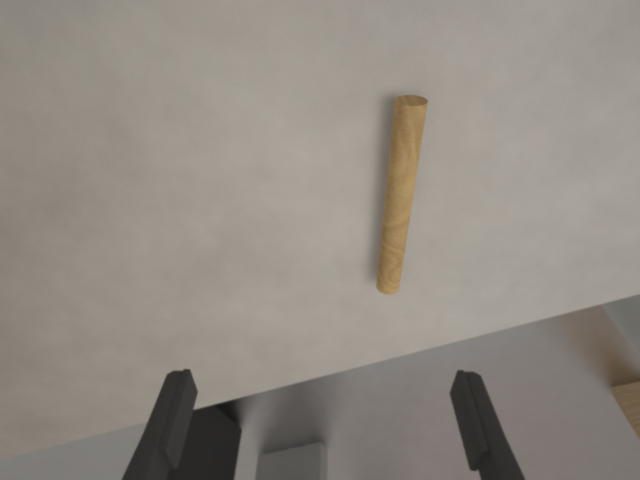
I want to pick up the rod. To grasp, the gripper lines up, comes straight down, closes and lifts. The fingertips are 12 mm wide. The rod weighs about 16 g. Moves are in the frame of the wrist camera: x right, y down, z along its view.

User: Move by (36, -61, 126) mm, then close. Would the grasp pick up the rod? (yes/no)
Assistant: yes

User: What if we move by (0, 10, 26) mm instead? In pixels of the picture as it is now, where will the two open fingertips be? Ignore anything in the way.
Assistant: (216, 383) and (429, 384)

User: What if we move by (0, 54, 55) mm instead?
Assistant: (234, 461) and (410, 462)
